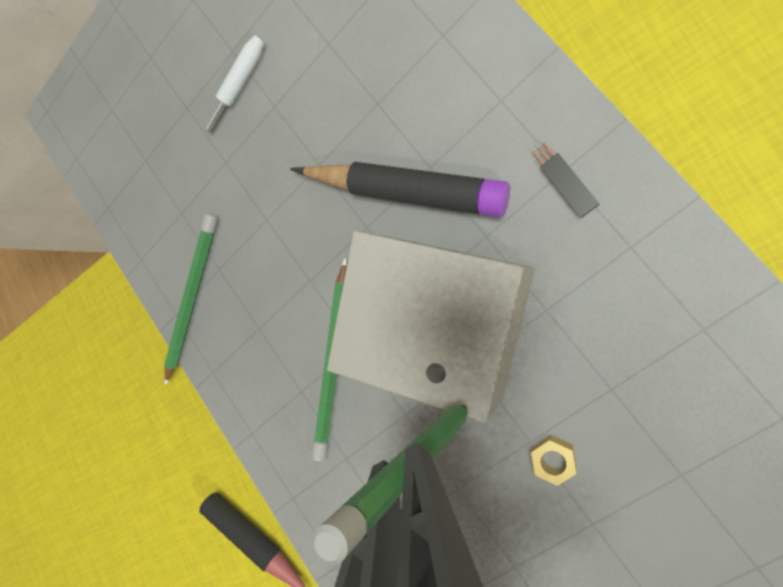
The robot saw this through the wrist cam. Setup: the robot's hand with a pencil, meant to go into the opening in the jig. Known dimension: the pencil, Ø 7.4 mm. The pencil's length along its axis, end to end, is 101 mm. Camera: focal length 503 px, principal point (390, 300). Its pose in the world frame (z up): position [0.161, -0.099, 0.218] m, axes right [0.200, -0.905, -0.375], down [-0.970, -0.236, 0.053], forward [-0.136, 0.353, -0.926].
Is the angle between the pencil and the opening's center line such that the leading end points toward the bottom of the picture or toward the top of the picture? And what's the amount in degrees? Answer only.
Up, 0.7°
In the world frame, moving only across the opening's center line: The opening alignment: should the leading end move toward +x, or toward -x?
+x
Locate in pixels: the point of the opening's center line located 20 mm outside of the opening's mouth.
(418, 384)
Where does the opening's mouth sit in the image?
(435, 373)
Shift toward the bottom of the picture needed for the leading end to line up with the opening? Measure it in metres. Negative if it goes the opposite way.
-0.0112
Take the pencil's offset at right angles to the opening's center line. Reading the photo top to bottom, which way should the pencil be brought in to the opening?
Toward the top
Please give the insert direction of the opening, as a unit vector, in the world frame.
[0.00, 0.00, -1.00]
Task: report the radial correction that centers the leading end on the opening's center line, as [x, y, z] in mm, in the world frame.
[8.4, 14.0, 0.0]
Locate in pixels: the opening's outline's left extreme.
(425, 372)
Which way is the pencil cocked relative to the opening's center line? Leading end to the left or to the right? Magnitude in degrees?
Right, 1.2°
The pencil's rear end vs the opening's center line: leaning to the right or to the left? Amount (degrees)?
Left, 1.2°
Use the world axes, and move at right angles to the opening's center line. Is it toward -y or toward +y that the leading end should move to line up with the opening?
+y
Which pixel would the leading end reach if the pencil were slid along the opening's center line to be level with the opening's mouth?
(466, 405)
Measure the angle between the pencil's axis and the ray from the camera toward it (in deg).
21.2°
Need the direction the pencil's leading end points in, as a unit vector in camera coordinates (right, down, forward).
[0.39, -0.06, 0.92]
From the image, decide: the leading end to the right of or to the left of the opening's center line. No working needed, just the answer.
Right
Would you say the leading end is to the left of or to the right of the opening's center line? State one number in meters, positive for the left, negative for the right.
-0.0119
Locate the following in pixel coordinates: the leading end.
(466, 405)
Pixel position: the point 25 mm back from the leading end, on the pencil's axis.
(446, 425)
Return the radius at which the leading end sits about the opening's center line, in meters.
0.0163 m
